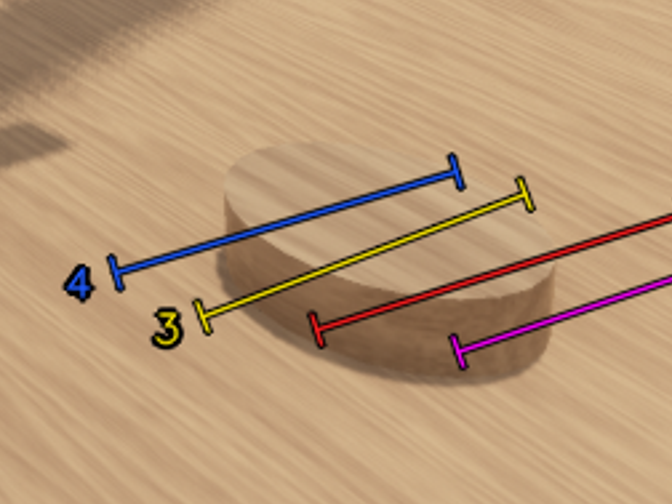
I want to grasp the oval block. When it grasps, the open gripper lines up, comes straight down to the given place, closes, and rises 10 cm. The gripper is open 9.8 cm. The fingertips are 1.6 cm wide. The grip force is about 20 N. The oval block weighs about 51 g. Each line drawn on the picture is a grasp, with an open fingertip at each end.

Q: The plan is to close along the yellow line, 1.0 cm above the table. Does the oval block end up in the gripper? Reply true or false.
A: true
